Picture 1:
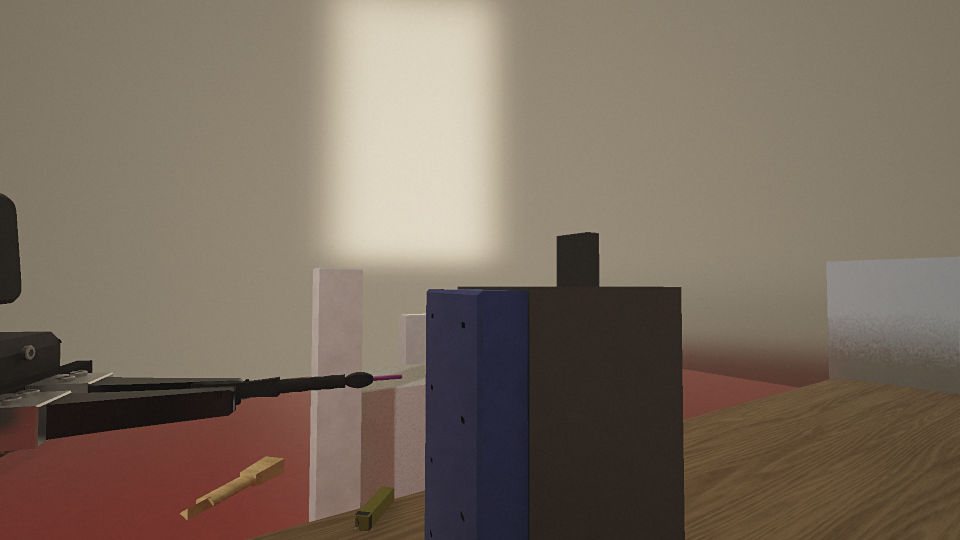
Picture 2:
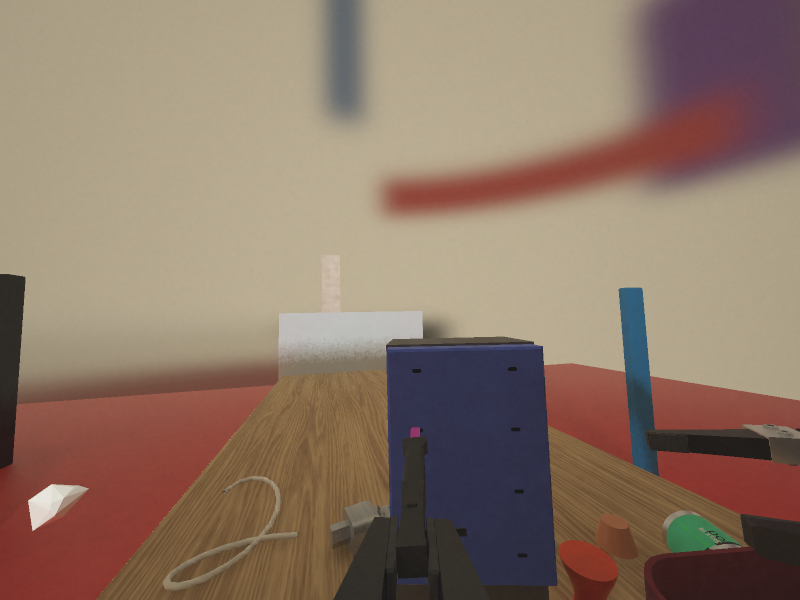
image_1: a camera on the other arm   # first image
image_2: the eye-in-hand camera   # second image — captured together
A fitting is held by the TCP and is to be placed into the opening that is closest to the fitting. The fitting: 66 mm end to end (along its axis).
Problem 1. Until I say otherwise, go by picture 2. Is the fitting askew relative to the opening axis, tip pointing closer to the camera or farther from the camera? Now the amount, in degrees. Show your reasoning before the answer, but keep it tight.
If it were straight, the fitting would be seen about 20° from end-on
It's seen about 22° from end-on
Its rear end leans 22 - 20 = 2° farther from the camera, so its tip points closer to the camera
Final answer: closer, 2°
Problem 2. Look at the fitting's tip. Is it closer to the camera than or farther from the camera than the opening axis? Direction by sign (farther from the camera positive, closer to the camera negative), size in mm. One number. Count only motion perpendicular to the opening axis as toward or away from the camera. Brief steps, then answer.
Picture 2: tip at (415, 429), opening at (418, 430)
Picture 1: tip at (401, 376), opening at (432, 387)
Let g be the gap along the axis, d the offset away from picture 2's camera, and s the offset to the right in picture 2
s ≈ -1.3 mm
In picture 2 it looks -0.5 mm out along the axis: 0.34 g + 0.94 d + 0.01 s = -0.5
In picture 1 it looks 11.2 mm out along the axis: 0.98 g + 0.04 d - 0.19 s = 11.2
Solving: g = 11.4 mm, d = -4.6 mm
Final answer: -4.6
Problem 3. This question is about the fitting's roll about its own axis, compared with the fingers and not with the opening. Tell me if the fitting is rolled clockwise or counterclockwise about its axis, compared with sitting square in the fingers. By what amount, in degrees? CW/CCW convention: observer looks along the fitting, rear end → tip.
counterclockwise, 6°
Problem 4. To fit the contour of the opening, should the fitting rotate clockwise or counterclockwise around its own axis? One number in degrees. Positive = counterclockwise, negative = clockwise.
-4
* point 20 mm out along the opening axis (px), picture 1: (378, 391)
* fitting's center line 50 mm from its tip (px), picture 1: (256, 388)
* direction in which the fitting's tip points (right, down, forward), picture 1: [0.96, -0.02, 0.28]
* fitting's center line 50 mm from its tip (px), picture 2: (413, 509)
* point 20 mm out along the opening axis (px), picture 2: (419, 449)
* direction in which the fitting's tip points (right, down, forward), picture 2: [0.06, 0.04, 1.00]
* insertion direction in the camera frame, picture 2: [0.04, 0.07, 1.00]
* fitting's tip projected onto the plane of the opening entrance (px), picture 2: (415, 420)
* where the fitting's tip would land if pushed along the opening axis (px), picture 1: (431, 374)
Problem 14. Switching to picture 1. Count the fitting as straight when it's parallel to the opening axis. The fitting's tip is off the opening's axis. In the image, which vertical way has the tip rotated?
Up
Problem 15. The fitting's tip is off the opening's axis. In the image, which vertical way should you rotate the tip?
Down
